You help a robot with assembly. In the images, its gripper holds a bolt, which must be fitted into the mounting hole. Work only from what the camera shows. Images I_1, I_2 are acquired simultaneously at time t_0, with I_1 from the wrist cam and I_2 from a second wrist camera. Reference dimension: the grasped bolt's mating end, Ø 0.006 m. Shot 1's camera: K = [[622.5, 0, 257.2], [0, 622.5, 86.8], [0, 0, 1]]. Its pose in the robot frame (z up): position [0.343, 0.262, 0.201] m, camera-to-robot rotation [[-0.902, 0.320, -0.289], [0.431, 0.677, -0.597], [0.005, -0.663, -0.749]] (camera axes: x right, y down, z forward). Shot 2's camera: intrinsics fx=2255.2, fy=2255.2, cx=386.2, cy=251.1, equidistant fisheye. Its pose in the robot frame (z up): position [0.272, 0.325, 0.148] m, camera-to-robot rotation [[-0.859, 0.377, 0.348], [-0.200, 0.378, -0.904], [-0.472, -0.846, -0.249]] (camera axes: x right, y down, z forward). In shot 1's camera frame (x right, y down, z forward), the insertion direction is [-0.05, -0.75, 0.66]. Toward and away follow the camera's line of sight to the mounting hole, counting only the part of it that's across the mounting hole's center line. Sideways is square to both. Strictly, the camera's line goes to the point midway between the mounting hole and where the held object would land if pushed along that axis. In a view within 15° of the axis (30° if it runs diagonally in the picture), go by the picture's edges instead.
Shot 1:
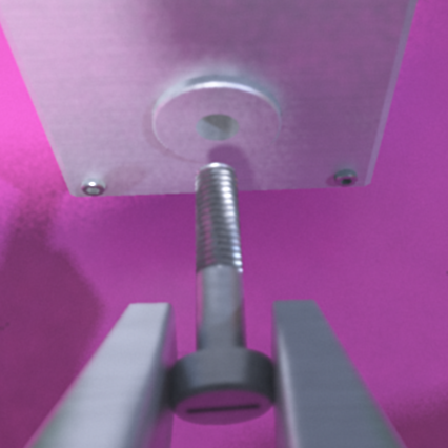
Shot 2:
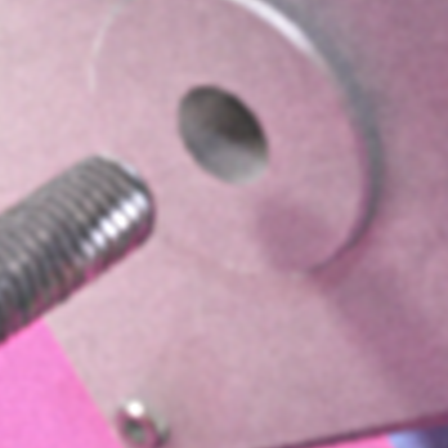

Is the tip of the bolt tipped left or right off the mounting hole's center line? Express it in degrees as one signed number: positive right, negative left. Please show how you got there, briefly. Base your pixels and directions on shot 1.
Tip at x=216, y=175
30 mm back along its center line: x=223, y=400
If it were straight, that would be at x=216, y=406
The difference has a component of 6.7 px right
At about 9.29 px/mm, that's 6.7 / 9.29 = 0.7 mm
Its rear end leans asin(0.7 / 30) = 1° that way, so its tip points left
Answer: -1
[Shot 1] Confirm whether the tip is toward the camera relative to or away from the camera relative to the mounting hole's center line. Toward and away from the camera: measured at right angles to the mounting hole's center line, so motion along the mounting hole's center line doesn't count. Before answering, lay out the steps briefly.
Shot 1: tip at x=216, y=175, mounting hole at x=217, y=127
Shot 2: tip at x=117, y=199, mounting hole at x=222, y=135
Let g be the gap along the axis, d the offset away from shot 1's camera, and s the offset to the right in shot 1
s ≈ -0.2 mm
In shot 1 it looks 6.7 mm out along the axis: 0.79 g + 0.61 d = 6.7
In shot 2 it looks -0.9 mm across the axis (down is positive): 0.96 d + 0.27 s = -0.9
Solving: g = 9.2 mm, d = -0.9 mm
Answer: toward
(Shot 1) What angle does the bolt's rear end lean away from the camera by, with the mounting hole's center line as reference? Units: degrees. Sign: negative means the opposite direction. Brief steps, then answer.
If it were straight, the bolt would be seen about 56° from end-on
It's seen about 53° from end-on
Its rear end leans 56 - 53 = 3° toward the camera, so its tip points away from the camera
Answer: -3
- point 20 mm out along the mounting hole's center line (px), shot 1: x=217, y=248
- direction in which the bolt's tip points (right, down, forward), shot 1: [-0.07, -0.70, 0.71]
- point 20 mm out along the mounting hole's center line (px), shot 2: x=4, y=313
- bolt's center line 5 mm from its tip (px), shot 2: x=60, y=238
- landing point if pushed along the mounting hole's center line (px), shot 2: x=212, y=123
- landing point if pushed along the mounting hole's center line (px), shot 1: x=216, y=124
